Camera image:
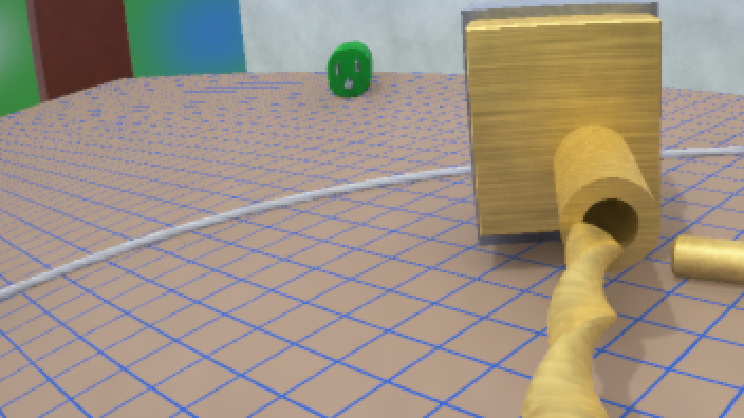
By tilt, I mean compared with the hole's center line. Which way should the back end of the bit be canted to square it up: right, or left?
It should be canted right.

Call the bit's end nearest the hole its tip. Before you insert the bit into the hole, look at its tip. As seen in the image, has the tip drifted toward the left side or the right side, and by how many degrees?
The right side, 8 degrees

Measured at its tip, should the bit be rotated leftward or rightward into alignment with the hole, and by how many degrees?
Leftward, 8°

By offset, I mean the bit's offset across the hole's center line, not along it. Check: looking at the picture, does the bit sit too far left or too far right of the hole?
Too far left

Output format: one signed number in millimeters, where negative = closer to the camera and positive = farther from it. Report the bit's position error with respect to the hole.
1.8

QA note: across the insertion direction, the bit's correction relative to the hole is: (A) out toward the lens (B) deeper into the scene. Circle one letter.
A
